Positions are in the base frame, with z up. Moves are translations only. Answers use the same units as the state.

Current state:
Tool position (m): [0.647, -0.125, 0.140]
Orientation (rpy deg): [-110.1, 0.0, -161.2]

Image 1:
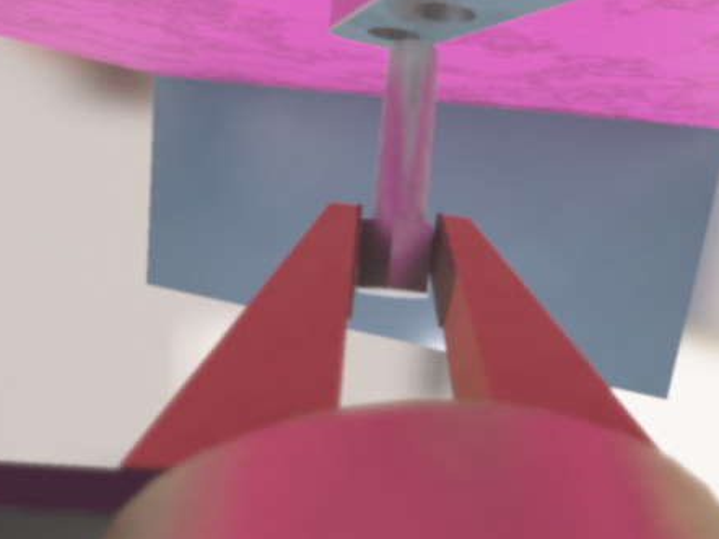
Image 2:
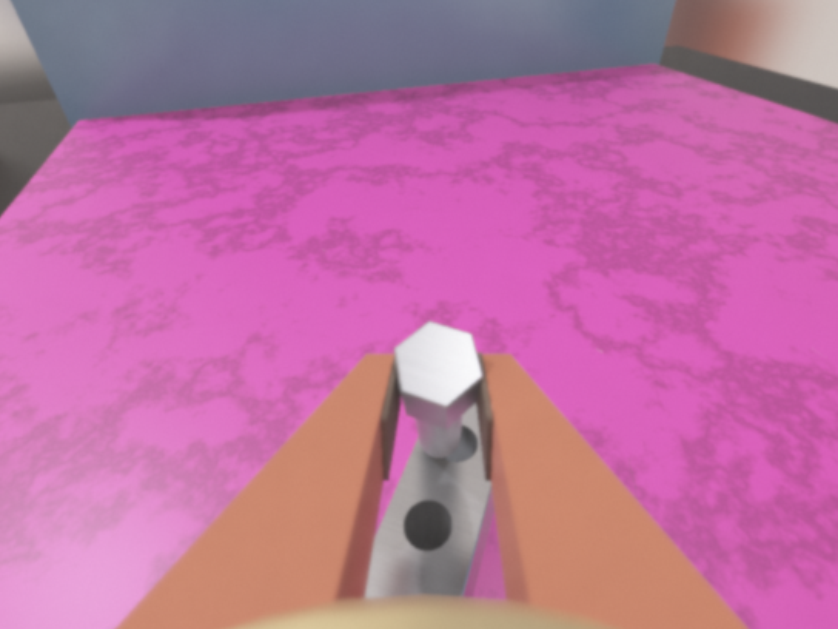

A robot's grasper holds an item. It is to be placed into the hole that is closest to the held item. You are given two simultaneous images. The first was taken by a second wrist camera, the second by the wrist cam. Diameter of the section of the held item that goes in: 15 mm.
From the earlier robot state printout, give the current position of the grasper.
[0.647, -0.125, 0.140]
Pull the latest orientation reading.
[-110.1, 0.0, -161.2]
